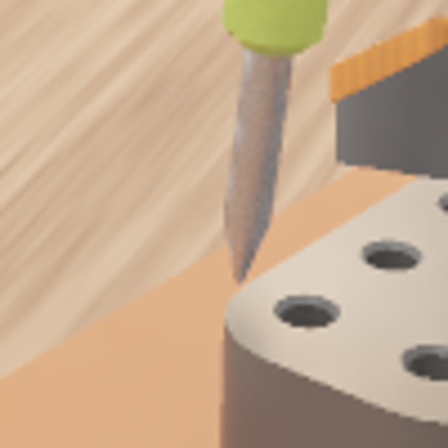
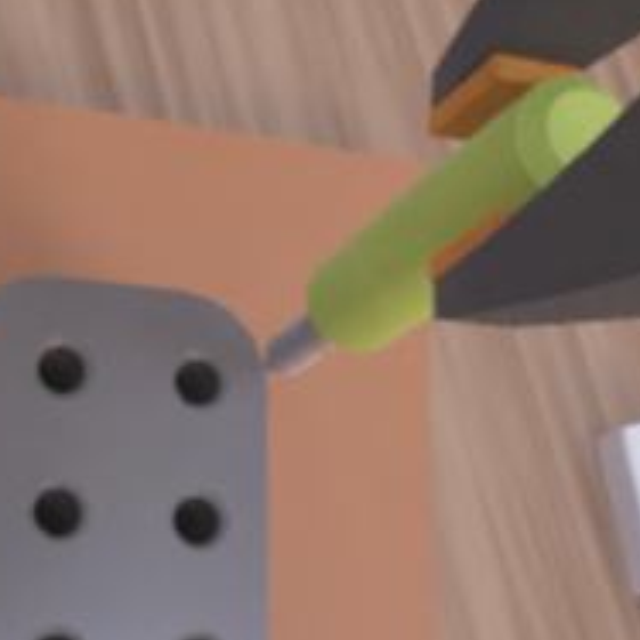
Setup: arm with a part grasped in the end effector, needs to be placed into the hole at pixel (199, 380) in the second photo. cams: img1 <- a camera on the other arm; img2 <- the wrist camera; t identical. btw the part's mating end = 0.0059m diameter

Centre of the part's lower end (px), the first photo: (238, 283)
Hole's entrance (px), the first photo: (307, 311)
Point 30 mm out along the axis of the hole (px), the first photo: (319, 86)
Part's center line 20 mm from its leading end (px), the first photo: (258, 136)
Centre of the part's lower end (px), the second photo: (267, 367)
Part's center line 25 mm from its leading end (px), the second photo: (329, 320)
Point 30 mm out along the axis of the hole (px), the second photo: (282, 311)
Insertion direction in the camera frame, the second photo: [-0.51, 0.14, 0.85]
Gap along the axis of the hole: 1.6 mm
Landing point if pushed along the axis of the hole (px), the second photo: (262, 371)
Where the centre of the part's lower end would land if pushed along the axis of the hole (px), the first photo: (238, 294)

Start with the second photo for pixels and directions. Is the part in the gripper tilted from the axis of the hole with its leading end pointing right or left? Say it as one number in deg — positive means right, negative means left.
3

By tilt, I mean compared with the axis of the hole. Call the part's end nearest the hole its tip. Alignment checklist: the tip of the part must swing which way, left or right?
left

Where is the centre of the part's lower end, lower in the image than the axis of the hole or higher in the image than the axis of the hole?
Higher

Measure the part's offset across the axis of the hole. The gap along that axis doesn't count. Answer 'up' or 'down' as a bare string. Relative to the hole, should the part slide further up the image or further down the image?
down

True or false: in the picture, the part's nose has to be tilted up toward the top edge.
False

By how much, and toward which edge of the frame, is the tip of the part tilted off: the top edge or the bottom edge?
3° toward the top edge
